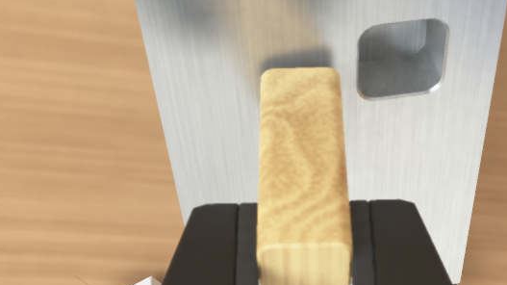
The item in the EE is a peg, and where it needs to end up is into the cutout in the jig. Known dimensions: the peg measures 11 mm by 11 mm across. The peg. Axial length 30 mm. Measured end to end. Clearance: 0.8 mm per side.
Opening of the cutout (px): x=402, y=61
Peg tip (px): x=301, y=95
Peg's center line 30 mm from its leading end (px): x=305, y=271
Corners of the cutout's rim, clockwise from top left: x=359, y=29, x=449, y=17, x=441, y=90, x=358, y=101
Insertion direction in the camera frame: [-0.16, -0.70, 0.69]
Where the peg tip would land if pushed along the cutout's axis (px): x=299, y=90

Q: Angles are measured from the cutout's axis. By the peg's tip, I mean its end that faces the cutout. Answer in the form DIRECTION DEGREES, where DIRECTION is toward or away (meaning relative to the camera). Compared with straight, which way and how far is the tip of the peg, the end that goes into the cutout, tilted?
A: toward 3

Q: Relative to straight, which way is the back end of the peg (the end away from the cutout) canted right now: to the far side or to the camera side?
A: Far side

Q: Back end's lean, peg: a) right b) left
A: b

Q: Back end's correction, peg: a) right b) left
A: a

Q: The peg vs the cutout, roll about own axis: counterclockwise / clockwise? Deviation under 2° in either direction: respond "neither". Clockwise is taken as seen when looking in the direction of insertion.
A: neither
